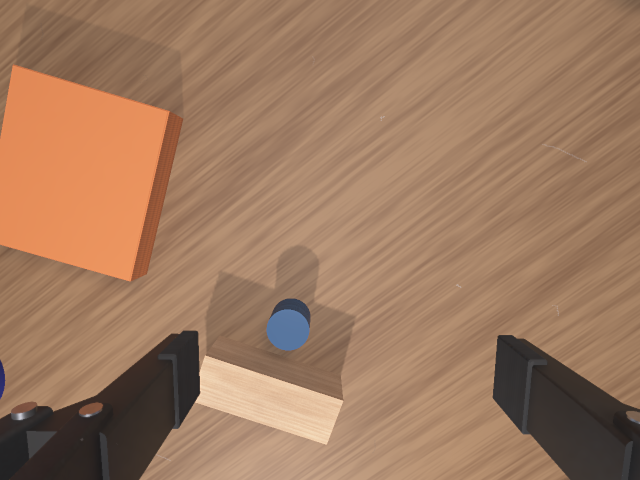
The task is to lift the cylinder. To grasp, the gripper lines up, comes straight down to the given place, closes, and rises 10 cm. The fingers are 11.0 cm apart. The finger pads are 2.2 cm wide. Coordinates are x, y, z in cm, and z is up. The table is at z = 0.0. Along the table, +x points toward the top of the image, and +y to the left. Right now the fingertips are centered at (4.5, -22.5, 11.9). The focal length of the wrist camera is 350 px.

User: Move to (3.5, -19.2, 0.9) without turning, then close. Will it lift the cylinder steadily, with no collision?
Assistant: Yes

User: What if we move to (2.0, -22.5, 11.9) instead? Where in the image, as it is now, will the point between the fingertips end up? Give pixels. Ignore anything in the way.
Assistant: (346, 427)

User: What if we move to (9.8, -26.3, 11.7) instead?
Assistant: (452, 222)
